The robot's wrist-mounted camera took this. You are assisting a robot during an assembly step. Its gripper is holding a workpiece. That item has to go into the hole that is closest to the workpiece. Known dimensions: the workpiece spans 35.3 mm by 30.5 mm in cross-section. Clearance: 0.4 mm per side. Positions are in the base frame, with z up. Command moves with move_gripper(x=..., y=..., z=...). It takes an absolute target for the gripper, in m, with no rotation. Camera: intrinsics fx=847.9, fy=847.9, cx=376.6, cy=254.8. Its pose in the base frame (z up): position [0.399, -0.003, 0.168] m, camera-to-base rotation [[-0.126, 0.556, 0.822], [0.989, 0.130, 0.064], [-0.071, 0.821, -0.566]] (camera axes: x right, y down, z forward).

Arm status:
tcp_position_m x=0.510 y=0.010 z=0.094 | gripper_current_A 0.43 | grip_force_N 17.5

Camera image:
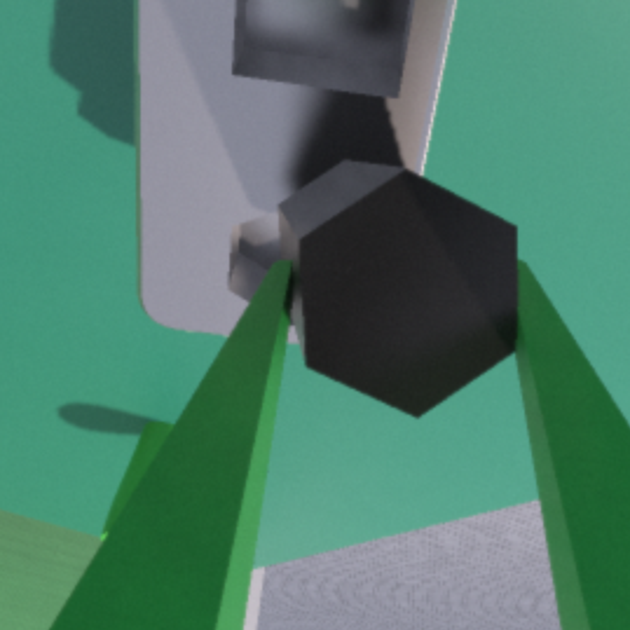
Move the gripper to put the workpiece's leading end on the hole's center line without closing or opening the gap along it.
move_gripper(x=0.524, y=-0.001, z=0.100)
